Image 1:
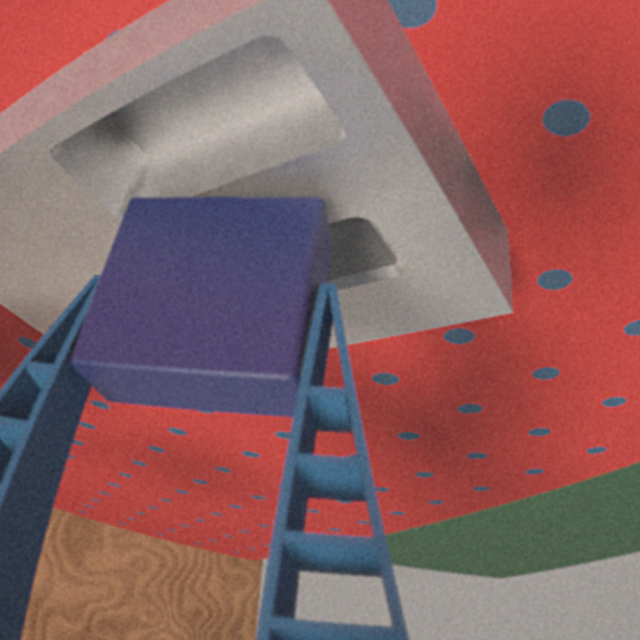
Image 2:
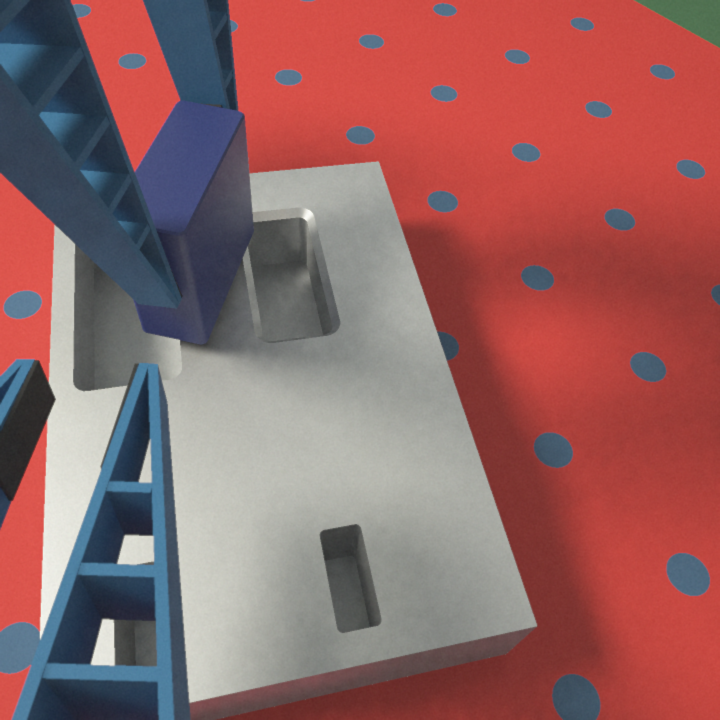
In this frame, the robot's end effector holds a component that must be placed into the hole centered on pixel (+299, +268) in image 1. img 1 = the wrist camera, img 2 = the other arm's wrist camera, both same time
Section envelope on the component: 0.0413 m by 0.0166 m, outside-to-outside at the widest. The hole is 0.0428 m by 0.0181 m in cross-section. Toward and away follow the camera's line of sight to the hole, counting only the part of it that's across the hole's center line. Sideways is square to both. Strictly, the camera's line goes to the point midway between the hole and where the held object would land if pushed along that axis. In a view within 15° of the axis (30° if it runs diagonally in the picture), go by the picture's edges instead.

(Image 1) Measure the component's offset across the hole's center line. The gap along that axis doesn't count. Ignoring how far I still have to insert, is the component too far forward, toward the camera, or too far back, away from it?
It's too far forward.

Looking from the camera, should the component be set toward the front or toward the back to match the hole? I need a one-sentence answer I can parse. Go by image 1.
It should be set toward the back.

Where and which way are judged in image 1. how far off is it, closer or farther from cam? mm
closer, 15 mm

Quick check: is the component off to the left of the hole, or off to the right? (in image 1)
It's off to the left.

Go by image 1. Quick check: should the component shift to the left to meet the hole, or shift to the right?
It should shift to the right.

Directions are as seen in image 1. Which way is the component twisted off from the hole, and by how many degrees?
Clockwise, 24°
